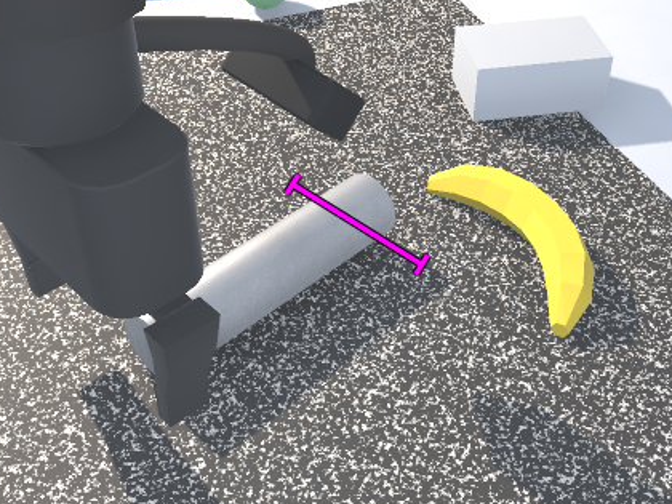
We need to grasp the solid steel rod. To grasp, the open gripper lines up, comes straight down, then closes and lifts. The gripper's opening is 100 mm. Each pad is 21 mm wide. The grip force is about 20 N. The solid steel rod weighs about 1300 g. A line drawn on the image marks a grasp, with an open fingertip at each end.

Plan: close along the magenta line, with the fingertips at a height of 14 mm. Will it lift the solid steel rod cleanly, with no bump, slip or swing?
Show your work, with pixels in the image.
Open fingertips: [292, 184] and [421, 264]
Way in: clear.
The fingers overlap it by 24 mm from their tips.
Width at the pads: 36 mm
Once gripped, the pads press on it head-on.
Weight: about 1300 g
Center of mass: [268, 269], 63 mm horizontally from the middle of where it's gripped
That's more twist than the pads can resist.
Answer: No
